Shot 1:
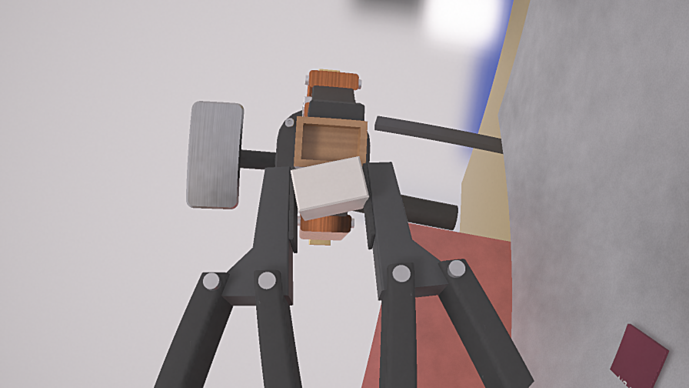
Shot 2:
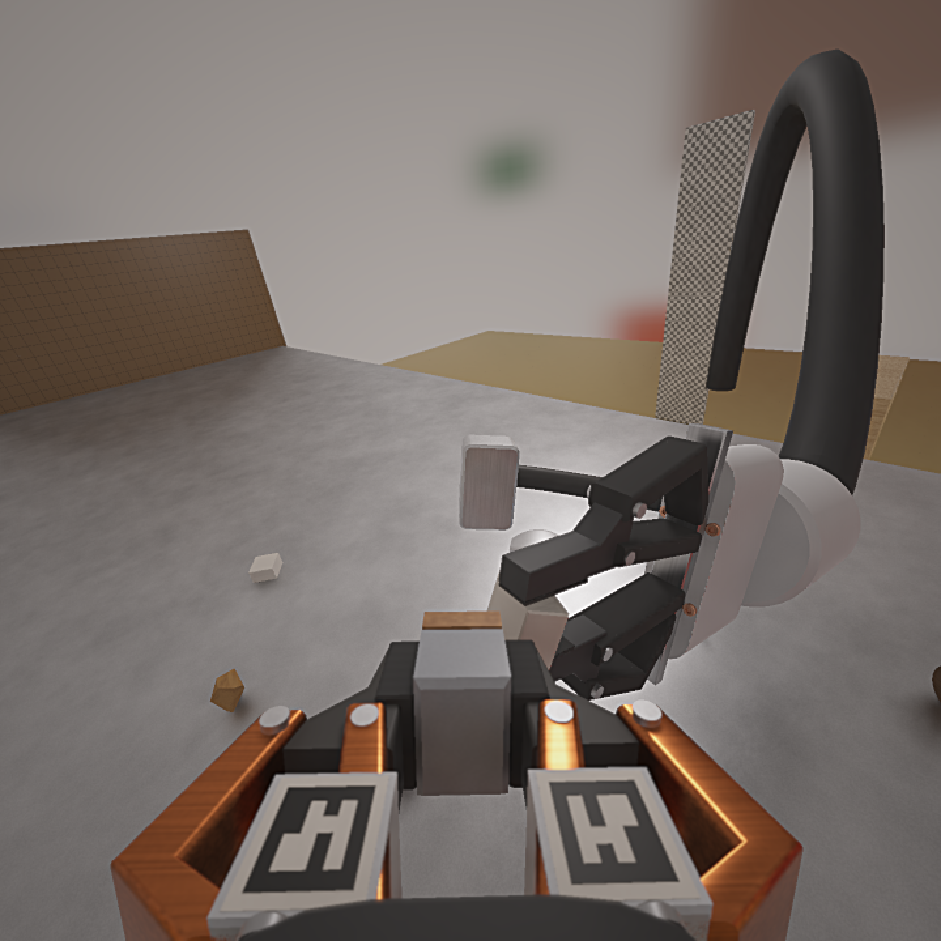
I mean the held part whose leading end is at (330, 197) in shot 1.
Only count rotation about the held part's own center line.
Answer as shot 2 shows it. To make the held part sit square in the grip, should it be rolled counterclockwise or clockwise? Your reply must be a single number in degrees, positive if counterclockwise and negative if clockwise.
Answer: 9
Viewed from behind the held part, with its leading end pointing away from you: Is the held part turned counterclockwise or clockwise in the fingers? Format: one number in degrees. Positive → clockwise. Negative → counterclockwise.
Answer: -9
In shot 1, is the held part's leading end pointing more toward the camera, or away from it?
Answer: Away
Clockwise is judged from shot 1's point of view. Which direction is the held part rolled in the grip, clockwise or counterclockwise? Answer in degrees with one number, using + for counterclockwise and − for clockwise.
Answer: 9
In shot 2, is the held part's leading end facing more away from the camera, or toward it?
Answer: Toward
